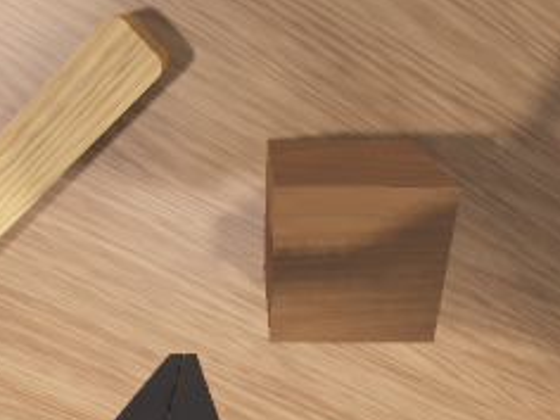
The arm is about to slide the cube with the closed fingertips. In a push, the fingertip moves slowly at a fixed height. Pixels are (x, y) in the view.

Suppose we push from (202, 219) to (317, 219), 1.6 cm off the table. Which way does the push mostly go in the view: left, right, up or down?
right

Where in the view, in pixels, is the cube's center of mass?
(345, 234)

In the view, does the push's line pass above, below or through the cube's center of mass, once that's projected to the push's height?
Through it

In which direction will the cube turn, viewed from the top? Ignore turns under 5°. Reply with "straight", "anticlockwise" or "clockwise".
straight
